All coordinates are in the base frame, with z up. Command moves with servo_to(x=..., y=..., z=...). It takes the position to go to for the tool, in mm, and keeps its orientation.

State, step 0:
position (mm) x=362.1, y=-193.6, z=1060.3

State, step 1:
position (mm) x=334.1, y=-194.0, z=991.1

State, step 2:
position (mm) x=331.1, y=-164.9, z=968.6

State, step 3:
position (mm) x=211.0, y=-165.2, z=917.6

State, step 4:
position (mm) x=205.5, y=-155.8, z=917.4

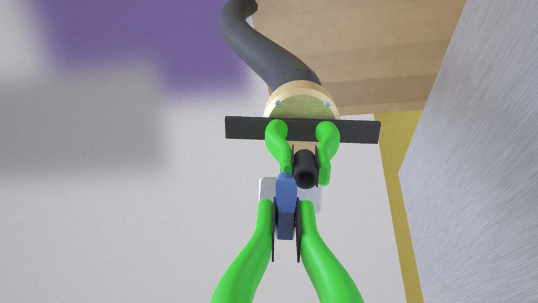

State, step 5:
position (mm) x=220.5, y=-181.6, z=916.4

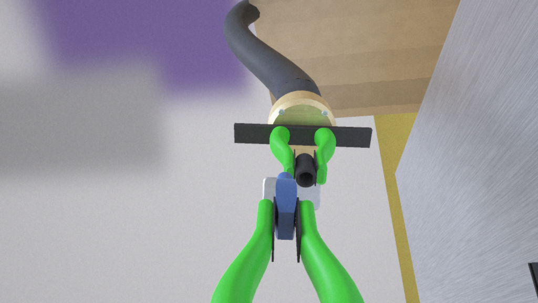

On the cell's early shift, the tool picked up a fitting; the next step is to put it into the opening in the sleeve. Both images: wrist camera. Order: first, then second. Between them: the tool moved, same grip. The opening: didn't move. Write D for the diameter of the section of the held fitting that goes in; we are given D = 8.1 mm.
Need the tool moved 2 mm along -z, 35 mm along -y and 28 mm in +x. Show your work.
Now at x=220.5, y=-181.6, z=916.4
Move by x=28.0, y=-35.0, z=-2.0
x: 220.5 + 28.0 = 248.5
y: -181.6 - 35.0 = -216.6
z: 916.4 - 2.0 = 914.4
Answer: servo_to(x=248.5, y=-216.6, z=914.4)

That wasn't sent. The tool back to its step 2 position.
servo_to(x=331.1, y=-164.9, z=968.6)
